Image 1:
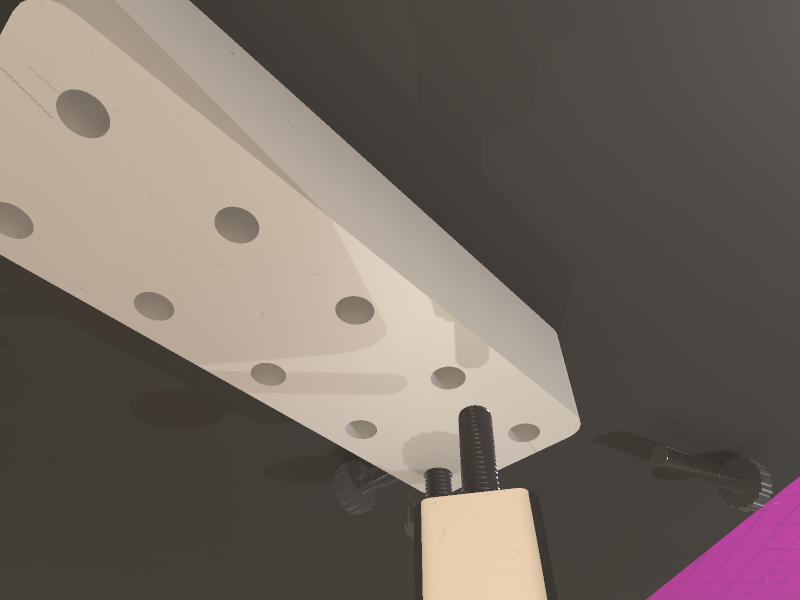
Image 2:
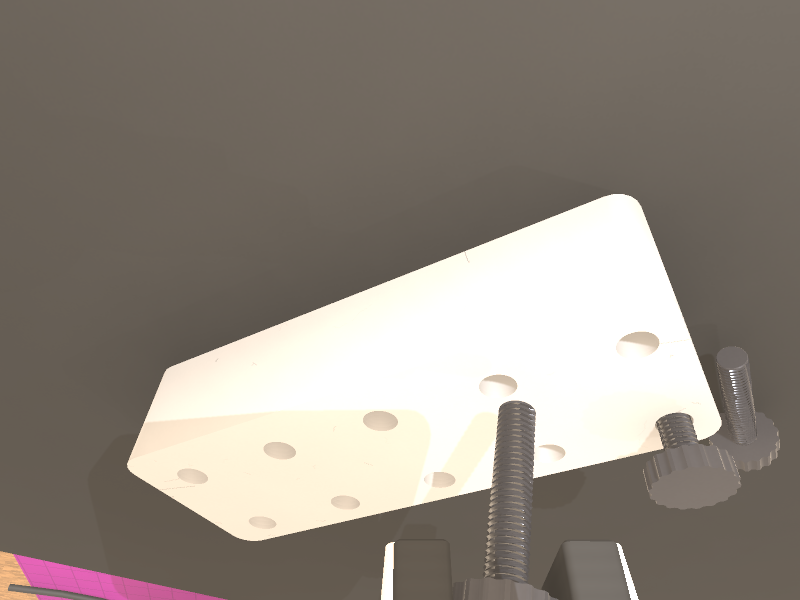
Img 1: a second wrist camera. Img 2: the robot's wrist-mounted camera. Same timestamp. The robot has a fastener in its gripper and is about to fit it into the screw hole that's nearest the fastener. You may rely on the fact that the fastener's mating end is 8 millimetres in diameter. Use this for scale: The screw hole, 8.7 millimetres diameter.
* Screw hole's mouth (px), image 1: (448, 378)
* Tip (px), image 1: (474, 416)
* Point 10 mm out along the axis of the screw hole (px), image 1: (450, 410)
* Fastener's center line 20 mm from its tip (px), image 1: (480, 486)
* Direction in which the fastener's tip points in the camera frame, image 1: [0.05, -0.56, 0.83]
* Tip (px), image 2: (517, 410)
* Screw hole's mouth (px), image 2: (498, 386)
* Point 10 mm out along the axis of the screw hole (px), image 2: (500, 423)
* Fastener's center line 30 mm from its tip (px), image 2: (507, 549)
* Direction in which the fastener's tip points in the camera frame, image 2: [0.18, -0.70, 0.70]
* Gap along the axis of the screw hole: 10.3 mm
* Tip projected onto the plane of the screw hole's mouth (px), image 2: (513, 372)
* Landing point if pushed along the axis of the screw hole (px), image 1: (471, 382)
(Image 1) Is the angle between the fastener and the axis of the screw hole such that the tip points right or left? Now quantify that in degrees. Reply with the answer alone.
Right, 1°
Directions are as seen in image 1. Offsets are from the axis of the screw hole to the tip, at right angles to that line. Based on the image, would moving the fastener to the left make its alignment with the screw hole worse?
No
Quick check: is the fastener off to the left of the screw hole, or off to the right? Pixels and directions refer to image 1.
It's off to the right.
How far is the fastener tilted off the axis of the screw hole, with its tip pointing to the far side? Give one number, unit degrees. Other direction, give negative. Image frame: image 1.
8
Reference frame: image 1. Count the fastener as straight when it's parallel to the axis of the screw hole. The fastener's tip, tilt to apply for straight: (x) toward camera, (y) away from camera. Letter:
x
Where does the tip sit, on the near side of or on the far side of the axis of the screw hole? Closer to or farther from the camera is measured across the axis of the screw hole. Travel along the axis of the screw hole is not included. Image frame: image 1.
Far side
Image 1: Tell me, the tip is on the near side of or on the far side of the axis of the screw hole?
Far side
